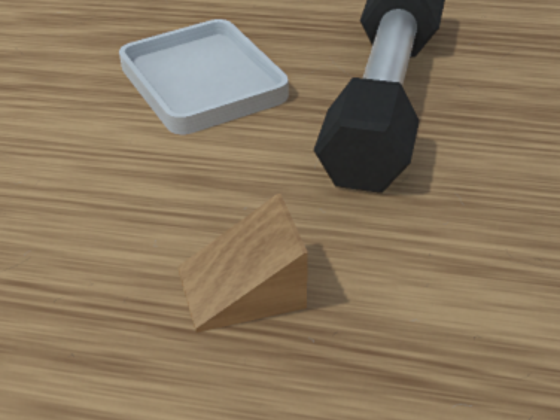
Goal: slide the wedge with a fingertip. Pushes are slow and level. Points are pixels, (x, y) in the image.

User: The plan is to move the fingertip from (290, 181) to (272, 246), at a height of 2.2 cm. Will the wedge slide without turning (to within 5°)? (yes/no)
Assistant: no
